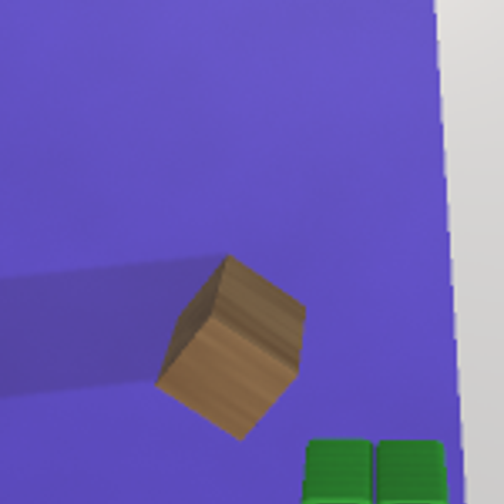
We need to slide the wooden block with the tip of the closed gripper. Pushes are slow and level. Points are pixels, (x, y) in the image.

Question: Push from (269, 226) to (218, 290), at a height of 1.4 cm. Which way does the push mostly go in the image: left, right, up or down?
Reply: down

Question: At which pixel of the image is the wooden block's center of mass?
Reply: (234, 344)

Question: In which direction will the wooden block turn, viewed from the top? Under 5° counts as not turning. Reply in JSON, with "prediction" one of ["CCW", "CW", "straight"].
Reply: {"prediction": "CCW"}
